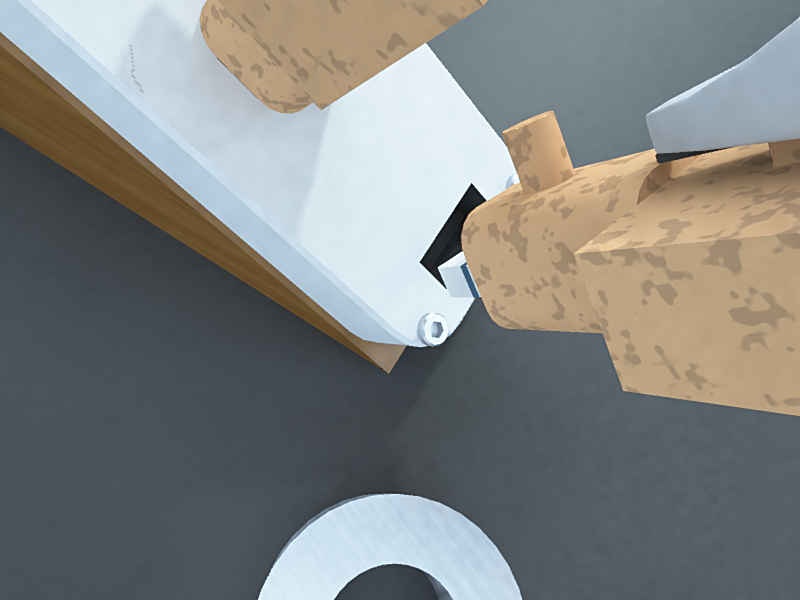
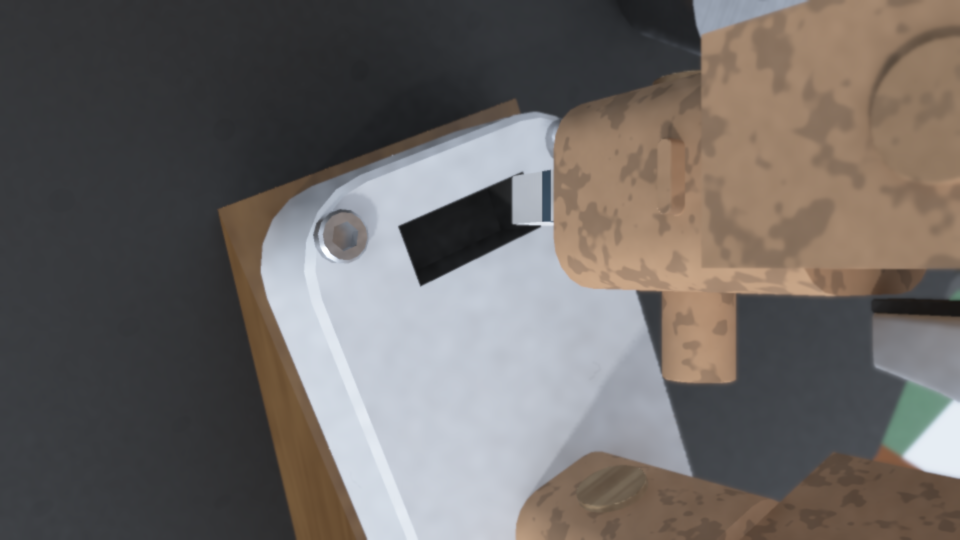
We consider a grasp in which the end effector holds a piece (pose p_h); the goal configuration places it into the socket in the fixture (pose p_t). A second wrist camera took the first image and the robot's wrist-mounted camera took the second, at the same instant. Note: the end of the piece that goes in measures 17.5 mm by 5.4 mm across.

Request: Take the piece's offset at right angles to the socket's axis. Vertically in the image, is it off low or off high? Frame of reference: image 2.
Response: High
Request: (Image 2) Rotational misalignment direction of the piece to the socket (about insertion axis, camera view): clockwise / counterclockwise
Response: clockwise
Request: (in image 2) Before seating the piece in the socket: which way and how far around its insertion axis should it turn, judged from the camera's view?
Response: counterclockwise 23°
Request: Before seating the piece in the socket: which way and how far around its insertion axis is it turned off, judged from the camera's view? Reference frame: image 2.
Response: clockwise 23°
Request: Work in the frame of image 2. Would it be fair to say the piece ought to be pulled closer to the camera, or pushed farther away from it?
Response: pulled
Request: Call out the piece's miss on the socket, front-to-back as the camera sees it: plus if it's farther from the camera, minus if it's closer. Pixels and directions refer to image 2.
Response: +6.8 mm
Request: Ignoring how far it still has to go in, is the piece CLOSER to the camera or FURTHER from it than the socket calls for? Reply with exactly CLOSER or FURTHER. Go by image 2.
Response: FURTHER
